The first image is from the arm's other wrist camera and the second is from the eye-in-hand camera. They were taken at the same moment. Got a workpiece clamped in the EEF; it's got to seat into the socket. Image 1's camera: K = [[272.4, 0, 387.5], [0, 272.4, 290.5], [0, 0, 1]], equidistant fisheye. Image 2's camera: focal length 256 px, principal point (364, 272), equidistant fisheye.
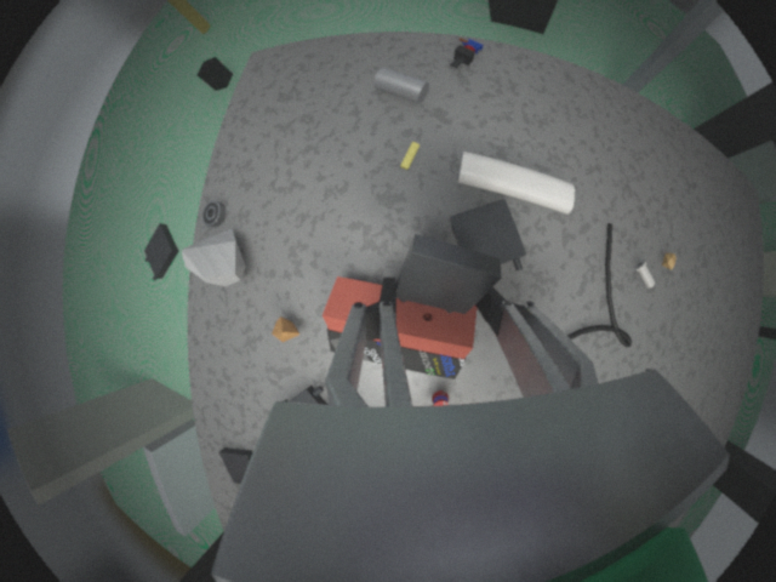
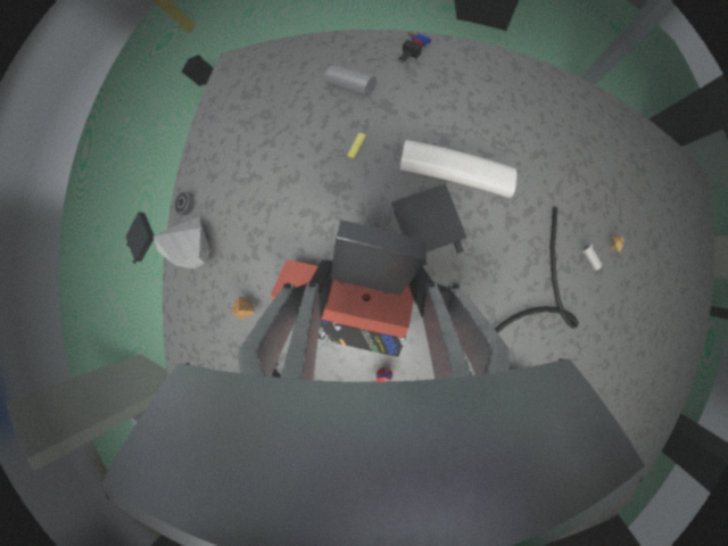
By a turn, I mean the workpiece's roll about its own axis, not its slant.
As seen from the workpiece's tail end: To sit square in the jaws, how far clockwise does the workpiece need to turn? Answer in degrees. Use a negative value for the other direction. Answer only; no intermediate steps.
-9.9
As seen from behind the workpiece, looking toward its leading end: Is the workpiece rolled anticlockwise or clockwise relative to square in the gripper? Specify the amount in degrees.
9.9° clockwise
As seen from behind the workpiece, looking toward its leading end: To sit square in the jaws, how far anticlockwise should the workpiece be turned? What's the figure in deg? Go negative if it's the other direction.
9.9
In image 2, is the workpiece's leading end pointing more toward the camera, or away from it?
Away
